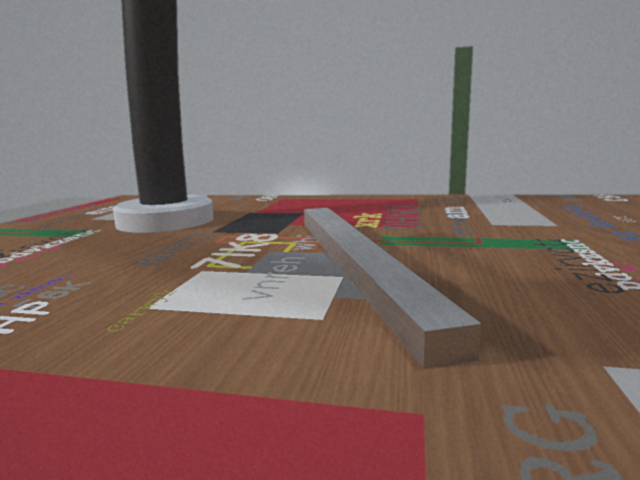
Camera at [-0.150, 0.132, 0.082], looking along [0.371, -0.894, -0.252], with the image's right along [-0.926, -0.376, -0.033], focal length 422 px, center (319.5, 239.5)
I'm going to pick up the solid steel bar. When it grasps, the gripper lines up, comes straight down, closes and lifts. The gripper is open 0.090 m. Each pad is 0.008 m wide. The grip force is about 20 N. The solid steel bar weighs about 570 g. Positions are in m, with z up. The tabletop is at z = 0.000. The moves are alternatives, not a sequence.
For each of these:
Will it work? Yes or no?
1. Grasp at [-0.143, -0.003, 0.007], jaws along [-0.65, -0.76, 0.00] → No
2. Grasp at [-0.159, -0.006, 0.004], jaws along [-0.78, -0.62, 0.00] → No
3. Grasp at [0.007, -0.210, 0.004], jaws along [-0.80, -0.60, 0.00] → No
